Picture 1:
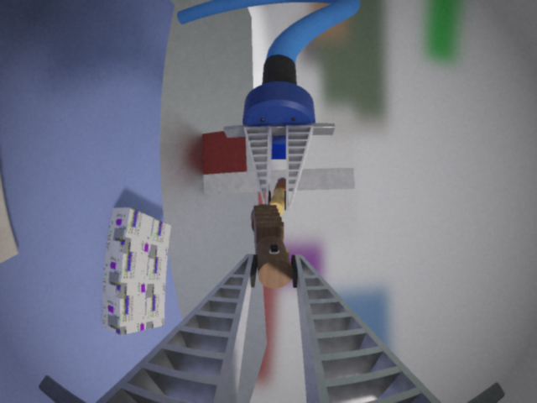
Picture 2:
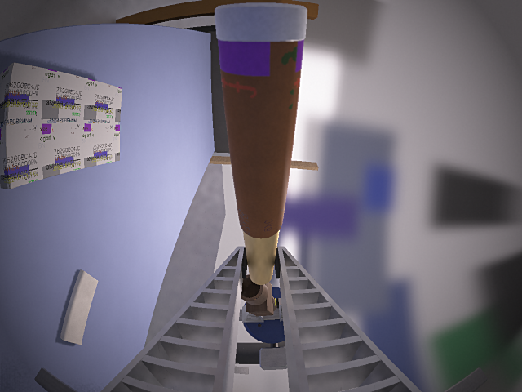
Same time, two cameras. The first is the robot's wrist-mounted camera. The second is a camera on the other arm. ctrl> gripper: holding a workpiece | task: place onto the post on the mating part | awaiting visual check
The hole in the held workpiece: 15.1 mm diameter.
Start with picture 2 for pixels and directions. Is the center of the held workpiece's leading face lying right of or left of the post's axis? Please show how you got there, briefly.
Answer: Leading end at [249, 287], post at [260, 273]
Gap along the axis ≈ 21.2 mm
Pushed straight on, it lands at [247, 278]
Its miss has a component of 13.6 px left
Scale that way ≈ 1.67 px/mm
Offset = 13.6 / 1.67 = 8.1 mm
Answer: Left
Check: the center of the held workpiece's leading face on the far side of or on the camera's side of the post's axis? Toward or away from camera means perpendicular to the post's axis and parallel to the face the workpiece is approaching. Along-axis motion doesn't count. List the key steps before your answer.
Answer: Picture 2: leading end at [249, 287], post at [260, 273]
Picture 1: leading end at [263, 215], post at [275, 210]
Let g be the gap along the axis, d the offset away from picture 2's camera, and s the offset to the right in picture 2
s ≈ -8.1 mm
In picture 2 it looks 9.5 mm out along the axis: 0.32 g - 0.94 d - 0.09 s = 9.5
In picture 1 it looks 6.3 mm out along the axis: 0.33 g + 0.93 d - 0.15 s = 6.3
Solving: g = 21.3 mm, d = -2.1 mm
Answer: Camera's side
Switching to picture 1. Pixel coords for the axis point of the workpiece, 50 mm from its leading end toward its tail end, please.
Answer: [269, 246]
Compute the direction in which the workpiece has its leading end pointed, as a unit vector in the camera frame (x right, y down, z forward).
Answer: [-0.10, -0.29, 0.95]
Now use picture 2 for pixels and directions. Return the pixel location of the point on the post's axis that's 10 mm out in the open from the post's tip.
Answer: [260, 278]
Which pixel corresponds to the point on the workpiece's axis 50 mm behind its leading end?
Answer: [263, 300]
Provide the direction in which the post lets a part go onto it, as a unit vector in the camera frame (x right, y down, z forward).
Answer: [0.00, -0.64, -0.77]
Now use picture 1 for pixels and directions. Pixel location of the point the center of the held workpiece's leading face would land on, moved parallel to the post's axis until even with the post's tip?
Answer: [266, 207]
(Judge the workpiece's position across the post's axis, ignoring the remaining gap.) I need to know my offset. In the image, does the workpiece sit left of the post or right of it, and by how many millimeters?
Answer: Left of it, 8.4 mm
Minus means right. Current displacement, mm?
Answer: 8.4 mm
